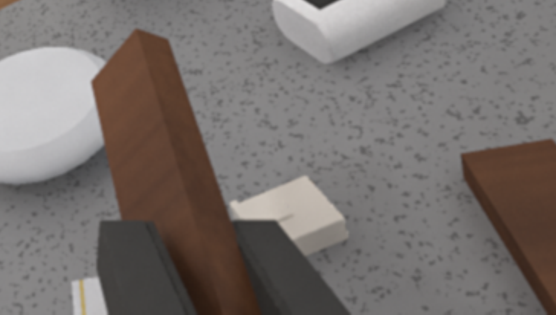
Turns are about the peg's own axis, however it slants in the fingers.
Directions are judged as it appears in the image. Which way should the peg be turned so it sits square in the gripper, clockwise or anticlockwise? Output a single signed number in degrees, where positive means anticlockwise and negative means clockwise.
+23.6
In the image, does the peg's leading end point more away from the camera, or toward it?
away
